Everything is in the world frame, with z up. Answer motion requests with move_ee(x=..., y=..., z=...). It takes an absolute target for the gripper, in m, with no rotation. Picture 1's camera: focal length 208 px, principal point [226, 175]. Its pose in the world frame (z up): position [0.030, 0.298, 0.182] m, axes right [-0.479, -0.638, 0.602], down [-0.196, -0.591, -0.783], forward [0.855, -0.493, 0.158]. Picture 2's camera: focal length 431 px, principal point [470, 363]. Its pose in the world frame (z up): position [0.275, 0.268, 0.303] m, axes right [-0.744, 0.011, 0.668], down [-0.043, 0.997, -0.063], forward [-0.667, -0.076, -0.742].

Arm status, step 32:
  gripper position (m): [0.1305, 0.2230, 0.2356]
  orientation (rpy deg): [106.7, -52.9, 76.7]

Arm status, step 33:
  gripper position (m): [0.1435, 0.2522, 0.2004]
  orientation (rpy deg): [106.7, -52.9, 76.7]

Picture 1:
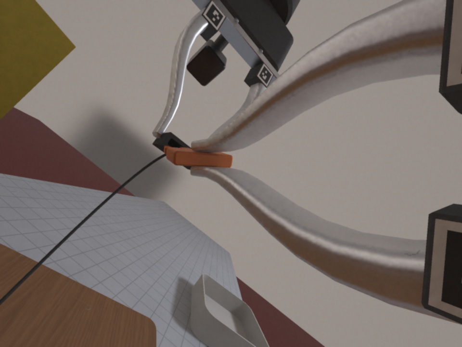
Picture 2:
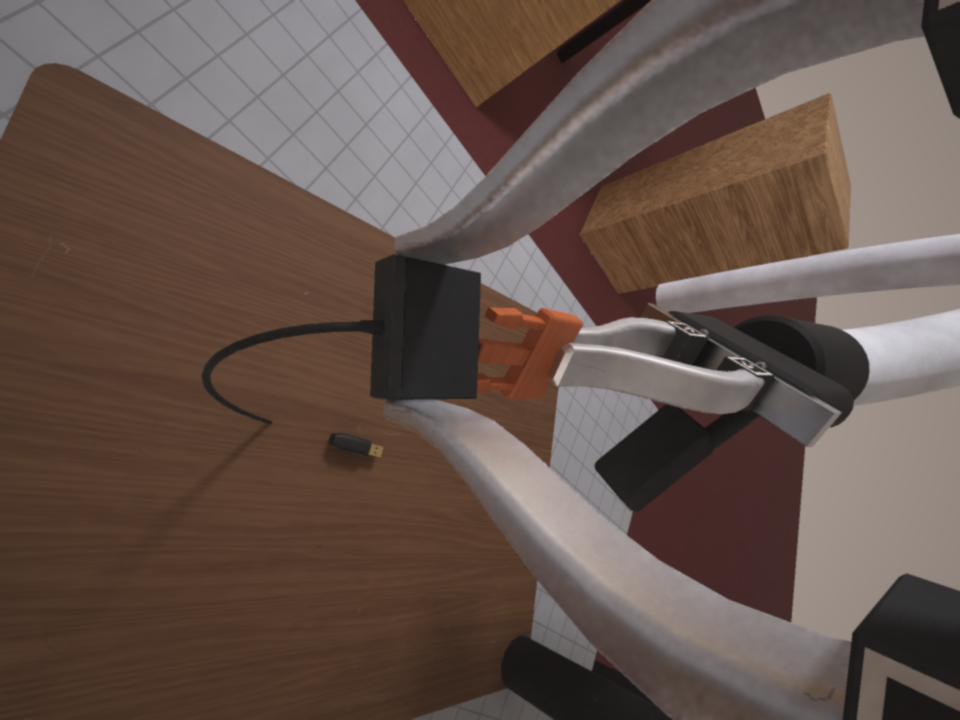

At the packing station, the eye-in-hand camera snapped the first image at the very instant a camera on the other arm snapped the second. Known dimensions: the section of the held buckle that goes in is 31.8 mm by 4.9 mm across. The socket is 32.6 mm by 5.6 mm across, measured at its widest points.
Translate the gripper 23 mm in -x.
move_ee(x=0.1205, y=0.2522, z=0.2004)
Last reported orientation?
[106.7, -52.9, 76.7]
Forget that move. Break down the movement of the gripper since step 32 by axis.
[0.0130, 0.0292, -0.0352]
